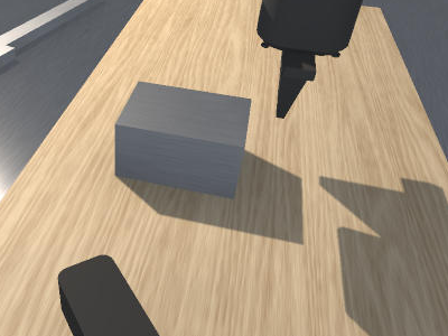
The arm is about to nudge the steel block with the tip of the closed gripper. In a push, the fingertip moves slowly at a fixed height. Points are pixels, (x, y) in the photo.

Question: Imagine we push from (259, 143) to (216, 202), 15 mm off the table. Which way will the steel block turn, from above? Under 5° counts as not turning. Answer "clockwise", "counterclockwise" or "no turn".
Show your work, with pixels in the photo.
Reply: In the photo, it goes mostly down.
The center of mass is at (183, 137). Projected to the push's height, it's at (183, 143).
The push's line passes right of the center of mass.
Pushing down, right of the center of mass, turns it clockwise.
Answer: clockwise
